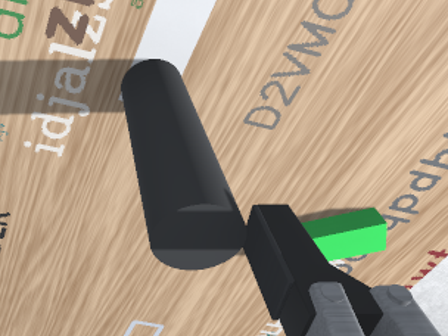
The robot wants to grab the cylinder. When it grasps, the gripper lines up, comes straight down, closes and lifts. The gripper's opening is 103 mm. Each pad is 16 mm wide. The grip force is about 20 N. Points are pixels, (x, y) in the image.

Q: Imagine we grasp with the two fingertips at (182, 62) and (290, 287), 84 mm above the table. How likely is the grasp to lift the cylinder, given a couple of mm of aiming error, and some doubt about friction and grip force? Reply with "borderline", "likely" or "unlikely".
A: unlikely
